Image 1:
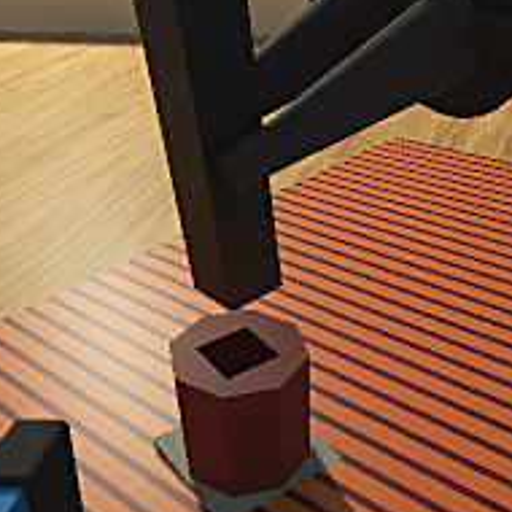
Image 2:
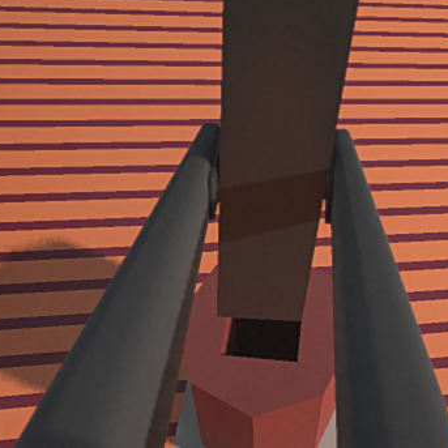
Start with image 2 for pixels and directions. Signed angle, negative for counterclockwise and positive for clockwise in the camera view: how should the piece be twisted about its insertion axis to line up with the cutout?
4.0°

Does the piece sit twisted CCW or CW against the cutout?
It sits twisted 4.0° CCW.

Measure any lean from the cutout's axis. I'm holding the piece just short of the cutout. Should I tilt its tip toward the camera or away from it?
Away from the camera.

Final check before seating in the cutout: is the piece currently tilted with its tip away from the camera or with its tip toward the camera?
It is tilted with its tip 3.1° toward the camera.

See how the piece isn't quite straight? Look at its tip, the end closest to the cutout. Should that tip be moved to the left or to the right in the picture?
Right

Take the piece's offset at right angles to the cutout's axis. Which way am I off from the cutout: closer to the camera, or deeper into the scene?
Closer to the camera.

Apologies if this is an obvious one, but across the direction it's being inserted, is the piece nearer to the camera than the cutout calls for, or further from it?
nearer

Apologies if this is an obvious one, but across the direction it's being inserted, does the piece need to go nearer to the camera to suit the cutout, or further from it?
further
